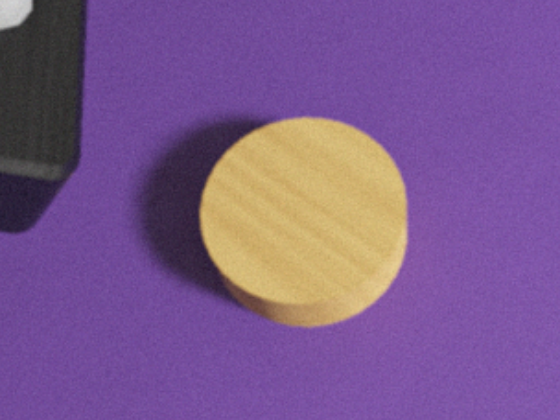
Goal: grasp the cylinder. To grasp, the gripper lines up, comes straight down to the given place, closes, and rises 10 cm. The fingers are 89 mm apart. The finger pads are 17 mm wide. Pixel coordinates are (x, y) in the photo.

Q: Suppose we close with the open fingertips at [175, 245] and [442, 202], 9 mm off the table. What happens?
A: It's held firmly, and lifts cleanly.
